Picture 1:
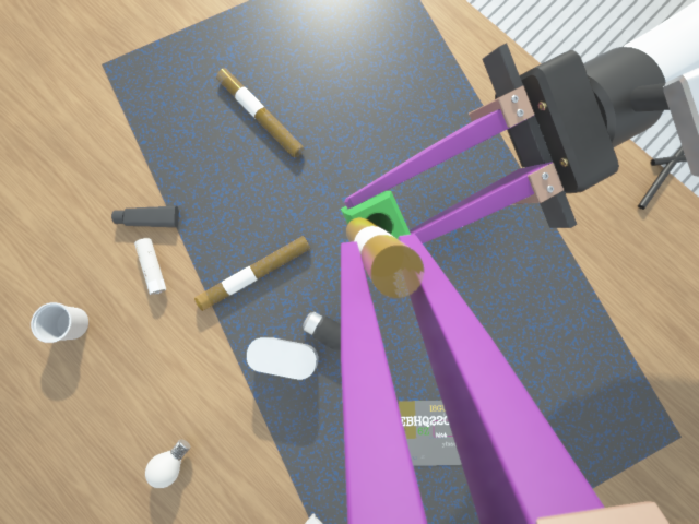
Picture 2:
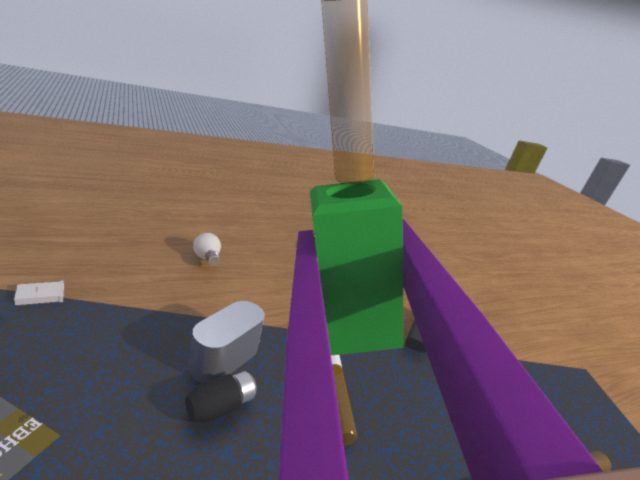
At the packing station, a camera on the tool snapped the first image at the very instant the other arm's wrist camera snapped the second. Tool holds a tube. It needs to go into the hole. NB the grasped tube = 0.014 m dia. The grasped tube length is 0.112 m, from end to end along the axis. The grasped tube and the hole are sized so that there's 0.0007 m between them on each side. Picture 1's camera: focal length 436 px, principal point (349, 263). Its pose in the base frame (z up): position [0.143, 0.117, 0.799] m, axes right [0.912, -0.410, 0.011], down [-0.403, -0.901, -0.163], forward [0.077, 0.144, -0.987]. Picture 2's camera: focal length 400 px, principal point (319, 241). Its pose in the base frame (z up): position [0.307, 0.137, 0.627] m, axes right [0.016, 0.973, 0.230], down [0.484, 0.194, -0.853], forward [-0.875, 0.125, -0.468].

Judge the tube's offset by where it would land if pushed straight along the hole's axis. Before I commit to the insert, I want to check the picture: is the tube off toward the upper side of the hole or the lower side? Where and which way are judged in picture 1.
It's off toward the lower side in the picture.

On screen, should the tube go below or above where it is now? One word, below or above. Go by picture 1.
above

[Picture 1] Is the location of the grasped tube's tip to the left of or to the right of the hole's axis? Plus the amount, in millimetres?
left, 9.8 mm

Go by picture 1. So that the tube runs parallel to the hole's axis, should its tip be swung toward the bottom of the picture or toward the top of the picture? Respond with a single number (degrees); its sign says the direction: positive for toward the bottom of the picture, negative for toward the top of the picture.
0
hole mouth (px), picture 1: (378, 227)
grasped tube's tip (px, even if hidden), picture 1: (359, 231)
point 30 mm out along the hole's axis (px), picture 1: (387, 233)
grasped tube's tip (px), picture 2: (354, 178)
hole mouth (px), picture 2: (350, 190)
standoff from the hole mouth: 1.2 mm
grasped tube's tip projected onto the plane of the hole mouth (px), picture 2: (354, 181)
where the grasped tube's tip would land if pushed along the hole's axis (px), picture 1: (359, 231)
